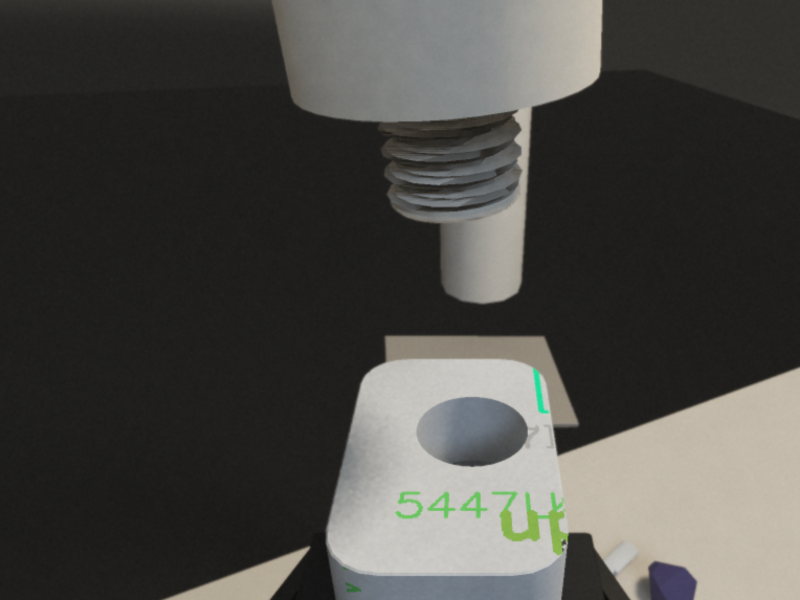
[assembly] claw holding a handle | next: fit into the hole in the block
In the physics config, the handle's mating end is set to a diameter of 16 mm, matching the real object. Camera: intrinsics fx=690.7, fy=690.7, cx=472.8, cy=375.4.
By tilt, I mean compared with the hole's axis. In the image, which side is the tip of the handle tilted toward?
Right
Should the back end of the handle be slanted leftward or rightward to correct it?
It should be slanted rightward.
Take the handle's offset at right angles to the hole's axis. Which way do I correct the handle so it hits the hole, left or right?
right
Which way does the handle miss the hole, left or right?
left
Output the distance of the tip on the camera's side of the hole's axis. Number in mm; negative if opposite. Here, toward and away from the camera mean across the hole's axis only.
1.8
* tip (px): (455, 198)
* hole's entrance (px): (472, 429)
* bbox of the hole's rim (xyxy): [416, 397, 527, 466]
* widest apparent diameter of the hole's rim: 111 px
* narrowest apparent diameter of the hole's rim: 70 px
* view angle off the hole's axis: 51 degrees
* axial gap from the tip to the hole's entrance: 36.2 mm
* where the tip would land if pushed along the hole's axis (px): (459, 437)
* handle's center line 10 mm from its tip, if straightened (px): (454, 109)
